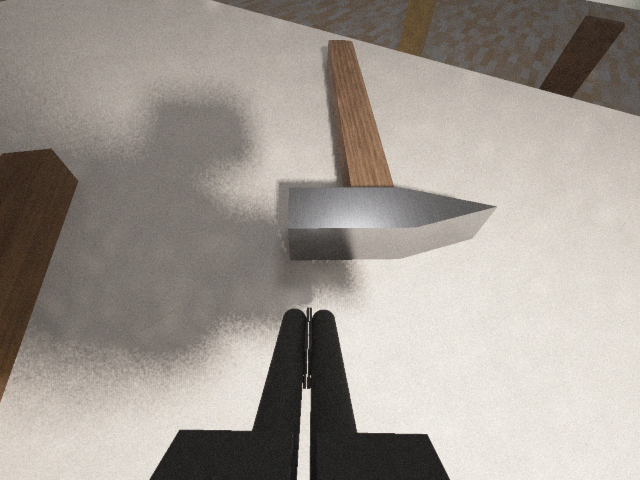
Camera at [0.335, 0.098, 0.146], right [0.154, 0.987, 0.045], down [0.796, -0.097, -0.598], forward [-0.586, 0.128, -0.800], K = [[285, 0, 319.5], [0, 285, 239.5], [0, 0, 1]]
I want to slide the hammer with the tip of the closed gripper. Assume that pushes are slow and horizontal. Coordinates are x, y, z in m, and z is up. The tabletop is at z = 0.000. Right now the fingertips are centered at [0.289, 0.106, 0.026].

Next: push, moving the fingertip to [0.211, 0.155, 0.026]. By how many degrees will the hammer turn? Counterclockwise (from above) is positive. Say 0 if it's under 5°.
0

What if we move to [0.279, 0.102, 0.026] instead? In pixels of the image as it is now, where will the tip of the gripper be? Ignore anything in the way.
[297, 299]

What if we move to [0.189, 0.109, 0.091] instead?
[289, 54]

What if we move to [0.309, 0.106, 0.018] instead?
[314, 374]
